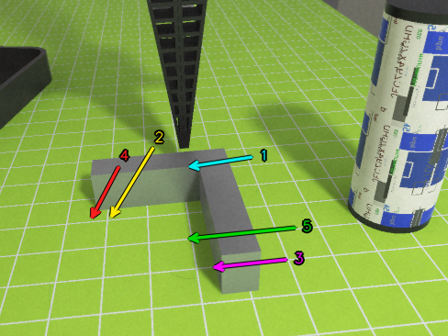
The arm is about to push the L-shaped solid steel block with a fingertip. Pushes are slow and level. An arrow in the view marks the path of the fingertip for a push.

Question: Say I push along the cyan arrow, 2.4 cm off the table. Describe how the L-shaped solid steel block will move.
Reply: It slides, and turns counterclockwise by about 20° (seen from above).
